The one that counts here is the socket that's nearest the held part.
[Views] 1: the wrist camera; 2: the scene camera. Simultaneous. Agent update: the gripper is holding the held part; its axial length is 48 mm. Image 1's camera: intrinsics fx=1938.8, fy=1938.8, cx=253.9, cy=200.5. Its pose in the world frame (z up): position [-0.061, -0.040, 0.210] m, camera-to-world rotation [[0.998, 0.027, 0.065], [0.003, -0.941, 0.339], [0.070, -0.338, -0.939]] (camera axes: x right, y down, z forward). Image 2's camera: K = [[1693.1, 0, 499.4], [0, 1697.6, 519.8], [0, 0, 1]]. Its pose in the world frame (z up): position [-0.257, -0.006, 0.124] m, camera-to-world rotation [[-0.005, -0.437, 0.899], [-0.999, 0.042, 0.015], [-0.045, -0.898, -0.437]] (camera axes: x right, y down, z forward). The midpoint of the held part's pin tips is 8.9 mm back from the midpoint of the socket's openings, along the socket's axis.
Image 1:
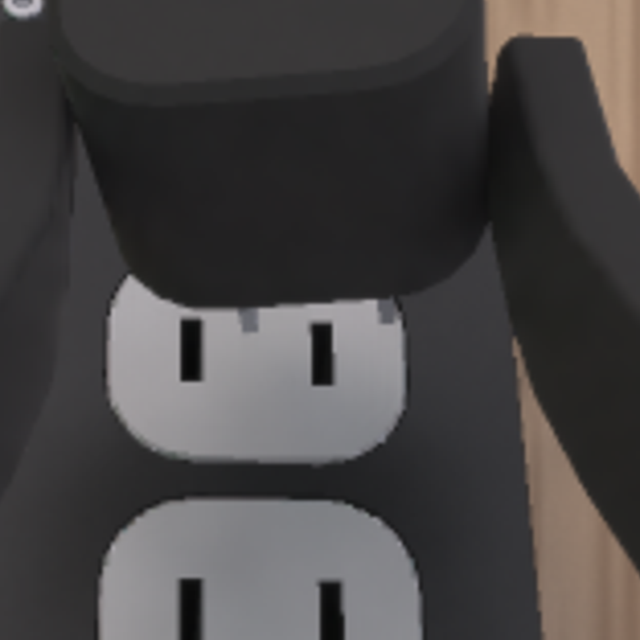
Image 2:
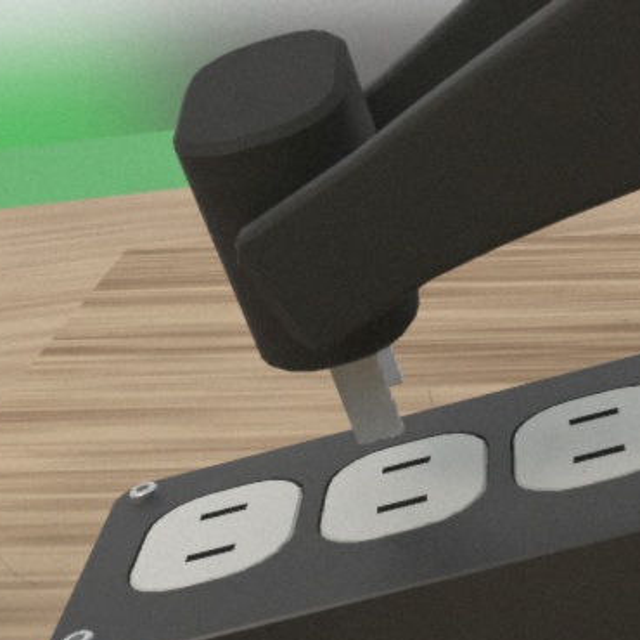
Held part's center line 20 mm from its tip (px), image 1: (298, 184)
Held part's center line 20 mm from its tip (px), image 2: (335, 286)
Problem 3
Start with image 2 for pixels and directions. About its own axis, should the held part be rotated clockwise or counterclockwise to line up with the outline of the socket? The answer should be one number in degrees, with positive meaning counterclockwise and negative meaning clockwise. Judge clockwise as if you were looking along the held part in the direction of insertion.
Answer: 0
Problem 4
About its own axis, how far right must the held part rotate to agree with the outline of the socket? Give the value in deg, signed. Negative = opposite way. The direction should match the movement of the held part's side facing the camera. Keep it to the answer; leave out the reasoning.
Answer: 0
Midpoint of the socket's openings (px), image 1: (257, 351)
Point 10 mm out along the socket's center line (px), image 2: (382, 418)
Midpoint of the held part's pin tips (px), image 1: (318, 300)
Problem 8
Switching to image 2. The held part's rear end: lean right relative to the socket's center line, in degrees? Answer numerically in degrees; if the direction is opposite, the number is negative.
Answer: -2
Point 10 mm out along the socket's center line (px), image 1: (264, 300)
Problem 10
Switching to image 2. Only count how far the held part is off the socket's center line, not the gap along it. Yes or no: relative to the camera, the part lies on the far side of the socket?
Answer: Yes
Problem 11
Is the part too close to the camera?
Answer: No.
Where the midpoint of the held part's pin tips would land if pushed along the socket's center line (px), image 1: (309, 346)
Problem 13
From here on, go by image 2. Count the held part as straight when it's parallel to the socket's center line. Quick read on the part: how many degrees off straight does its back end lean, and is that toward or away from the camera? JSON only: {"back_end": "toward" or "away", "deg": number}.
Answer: {"back_end": "toward", "deg": 10}
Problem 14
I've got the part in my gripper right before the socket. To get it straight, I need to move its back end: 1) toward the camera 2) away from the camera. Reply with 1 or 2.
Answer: 2
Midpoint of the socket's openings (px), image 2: (404, 484)
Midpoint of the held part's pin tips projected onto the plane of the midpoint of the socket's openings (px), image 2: (401, 469)
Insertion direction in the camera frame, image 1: [-0.07, 0.54, 0.84]
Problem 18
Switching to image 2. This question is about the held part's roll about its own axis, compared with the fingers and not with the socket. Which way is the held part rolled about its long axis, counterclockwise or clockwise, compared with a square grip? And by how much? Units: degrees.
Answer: 0 degrees
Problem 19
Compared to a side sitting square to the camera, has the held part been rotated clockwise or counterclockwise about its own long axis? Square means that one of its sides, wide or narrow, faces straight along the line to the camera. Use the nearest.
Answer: Clockwise
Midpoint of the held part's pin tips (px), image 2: (382, 411)
